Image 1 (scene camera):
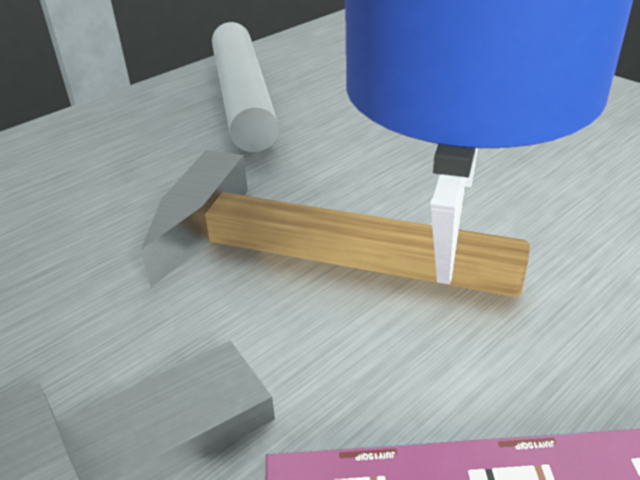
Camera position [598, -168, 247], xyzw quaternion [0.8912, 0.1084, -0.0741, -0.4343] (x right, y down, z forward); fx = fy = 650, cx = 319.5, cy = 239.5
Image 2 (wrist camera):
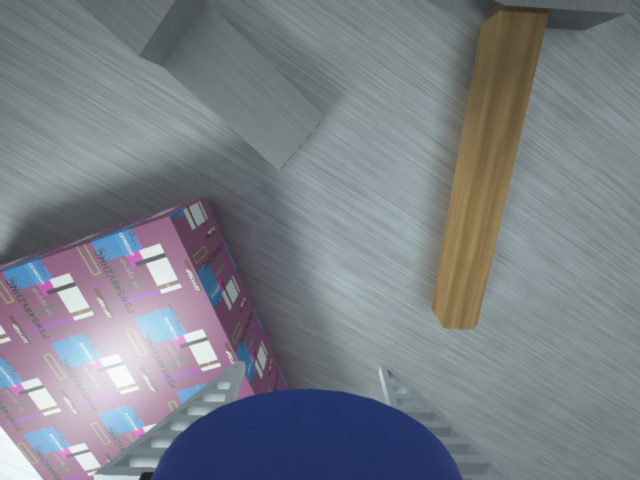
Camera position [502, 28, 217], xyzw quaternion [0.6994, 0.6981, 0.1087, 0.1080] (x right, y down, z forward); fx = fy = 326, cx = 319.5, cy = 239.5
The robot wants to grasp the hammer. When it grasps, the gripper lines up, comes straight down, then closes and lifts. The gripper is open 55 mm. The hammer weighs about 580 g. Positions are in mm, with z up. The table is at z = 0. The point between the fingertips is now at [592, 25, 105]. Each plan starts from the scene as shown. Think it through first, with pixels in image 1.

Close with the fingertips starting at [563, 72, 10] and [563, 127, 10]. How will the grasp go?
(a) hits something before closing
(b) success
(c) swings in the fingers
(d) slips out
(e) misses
Open fingertips: [391, 314] and [408, 249]
Their height above the table: 10 mm
Way in: a finger hits the hammer at [414, 231].
Answer: a

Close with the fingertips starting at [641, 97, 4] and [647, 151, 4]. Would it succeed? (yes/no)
Open fingertips: [547, 314] and [556, 251]
Their height above the table: 4 mm
Way in: clear.
Between the pads: nothing. They close 12 mm to the side of it.
Answer: no
